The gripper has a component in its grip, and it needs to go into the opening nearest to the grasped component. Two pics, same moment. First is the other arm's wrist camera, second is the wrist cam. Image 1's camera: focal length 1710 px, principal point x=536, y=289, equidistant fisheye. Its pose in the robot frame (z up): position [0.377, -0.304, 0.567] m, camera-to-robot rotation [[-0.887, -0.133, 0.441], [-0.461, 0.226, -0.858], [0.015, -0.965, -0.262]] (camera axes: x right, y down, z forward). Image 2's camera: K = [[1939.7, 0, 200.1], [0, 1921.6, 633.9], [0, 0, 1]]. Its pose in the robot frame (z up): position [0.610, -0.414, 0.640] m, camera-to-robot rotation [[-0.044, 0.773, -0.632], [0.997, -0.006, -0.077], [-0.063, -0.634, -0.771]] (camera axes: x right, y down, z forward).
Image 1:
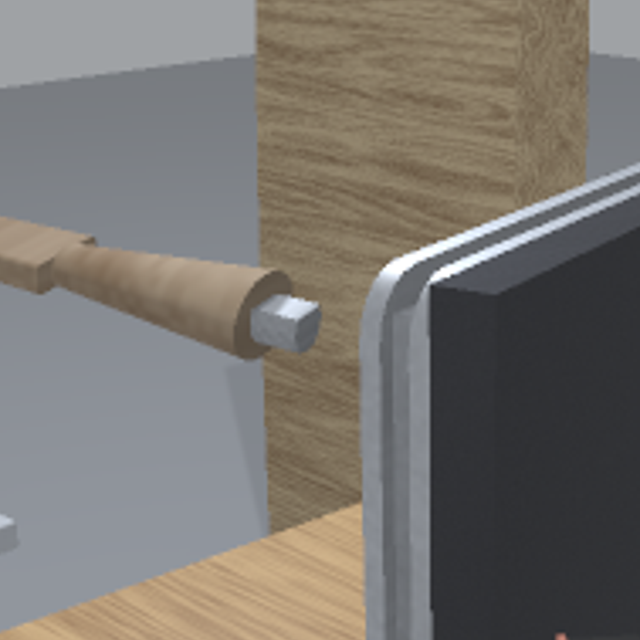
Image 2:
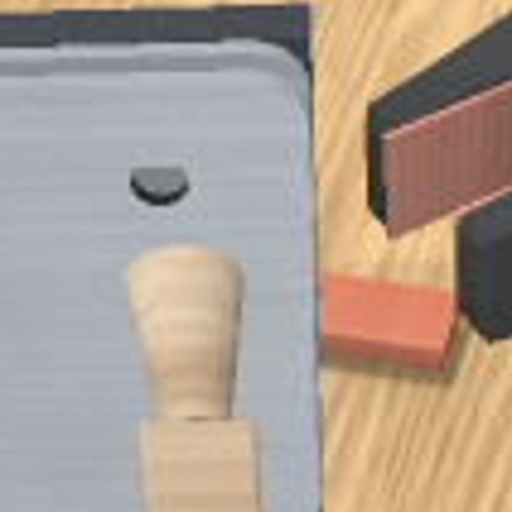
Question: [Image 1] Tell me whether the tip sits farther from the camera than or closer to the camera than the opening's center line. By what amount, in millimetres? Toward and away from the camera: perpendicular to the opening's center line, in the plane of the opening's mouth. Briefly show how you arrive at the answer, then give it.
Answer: Image 1: tip at x=308, y=326, opening at x=451, y=361
Image 2: tip at x=181, y=254, opening at x=159, y=182
Let g be the gap along the axis, d the offset away from image 1's camera, and s the offset downward in image 1
s ≈ -0.8 mm
In image 1 it looks 13.7 mm out along the axis: 0.88 g - 0.48 d = 13.7
In image 2 it looks 2.7 mm across the axis (right is positive): -0.88 d + 0.48 s = 2.7
Solving: g = 13.7 mm, d = -3.5 mm
=> Closer, 3.5 mm

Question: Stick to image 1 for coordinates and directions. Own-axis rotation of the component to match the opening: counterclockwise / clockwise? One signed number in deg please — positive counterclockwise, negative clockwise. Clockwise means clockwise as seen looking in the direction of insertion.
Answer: 5

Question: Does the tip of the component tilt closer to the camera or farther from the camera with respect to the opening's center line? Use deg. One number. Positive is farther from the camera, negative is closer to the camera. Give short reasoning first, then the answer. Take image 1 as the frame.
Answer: Tip at x=308, y=326
30 mm back along its center line: x=51, y=261
If it were straight, that would be at x=71, y=284
The difference has a component of 26.1 px closer to the camera
At about 6.47 px/mm, that's 26.1 / 6.47 = 4.0 mm
Its rear end leans asin(4.0 / 30) = 8° that way, so its tip points farther from the camera
=> 8

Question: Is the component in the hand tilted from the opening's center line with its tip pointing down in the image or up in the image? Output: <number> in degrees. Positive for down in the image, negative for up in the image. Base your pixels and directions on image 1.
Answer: 4
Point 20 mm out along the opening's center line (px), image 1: x=273, y=329
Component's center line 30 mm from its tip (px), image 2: x=197, y=451
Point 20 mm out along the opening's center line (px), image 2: x=147, y=314
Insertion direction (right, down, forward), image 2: [0.04, -0.77, 0.63]
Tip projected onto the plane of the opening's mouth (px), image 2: x=188, y=165
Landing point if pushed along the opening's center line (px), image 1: x=434, y=348

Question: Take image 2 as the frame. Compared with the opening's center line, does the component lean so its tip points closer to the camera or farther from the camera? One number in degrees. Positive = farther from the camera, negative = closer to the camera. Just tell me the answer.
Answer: 7

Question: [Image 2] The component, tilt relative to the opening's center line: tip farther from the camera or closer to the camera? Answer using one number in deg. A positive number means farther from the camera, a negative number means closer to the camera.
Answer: 7
